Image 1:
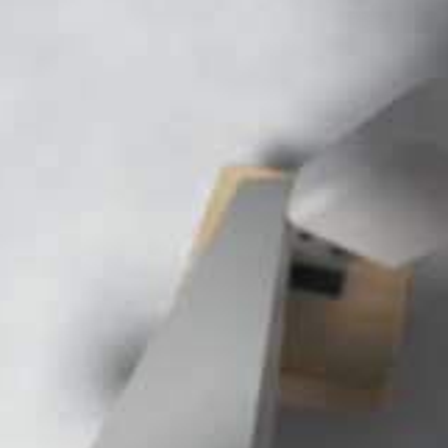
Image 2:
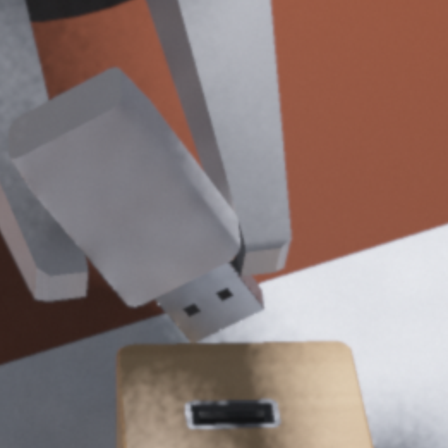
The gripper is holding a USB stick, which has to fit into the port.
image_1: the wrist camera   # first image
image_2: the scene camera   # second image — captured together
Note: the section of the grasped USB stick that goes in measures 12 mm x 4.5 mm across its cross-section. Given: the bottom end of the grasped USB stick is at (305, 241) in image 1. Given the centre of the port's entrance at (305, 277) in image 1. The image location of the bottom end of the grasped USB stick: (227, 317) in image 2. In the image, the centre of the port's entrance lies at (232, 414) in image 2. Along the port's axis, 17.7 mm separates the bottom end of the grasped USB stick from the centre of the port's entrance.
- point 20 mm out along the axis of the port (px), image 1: (295, 229)
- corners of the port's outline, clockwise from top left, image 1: (273, 257), (345, 271), (339, 296), (265, 282)
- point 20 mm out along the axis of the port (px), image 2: (239, 306)
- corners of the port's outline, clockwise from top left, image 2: (190, 404), (272, 402), (275, 423), (192, 426)
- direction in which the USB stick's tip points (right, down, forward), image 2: [0.45, 0.59, 0.67]
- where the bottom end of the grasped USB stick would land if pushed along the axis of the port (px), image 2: (222, 411)
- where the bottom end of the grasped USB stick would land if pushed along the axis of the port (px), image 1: (313, 281)
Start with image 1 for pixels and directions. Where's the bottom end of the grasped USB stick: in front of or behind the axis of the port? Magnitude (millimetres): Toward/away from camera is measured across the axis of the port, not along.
in front, 1.1 mm
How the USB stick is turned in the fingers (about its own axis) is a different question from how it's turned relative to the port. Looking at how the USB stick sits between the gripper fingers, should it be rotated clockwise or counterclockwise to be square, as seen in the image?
Counterclockwise
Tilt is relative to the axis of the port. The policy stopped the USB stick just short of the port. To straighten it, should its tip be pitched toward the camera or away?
Its tip should be pitched toward the camera.
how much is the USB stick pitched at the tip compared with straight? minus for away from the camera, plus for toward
-12°
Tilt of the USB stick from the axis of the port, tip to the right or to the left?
left
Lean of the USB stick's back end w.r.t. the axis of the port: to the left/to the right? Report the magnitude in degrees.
right, 31°
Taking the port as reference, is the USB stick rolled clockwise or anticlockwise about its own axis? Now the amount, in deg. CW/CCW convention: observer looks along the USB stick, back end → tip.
clockwise, 2°
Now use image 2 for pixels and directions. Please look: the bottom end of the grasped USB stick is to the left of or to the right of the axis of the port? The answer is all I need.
left
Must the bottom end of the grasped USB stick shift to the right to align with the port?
yes
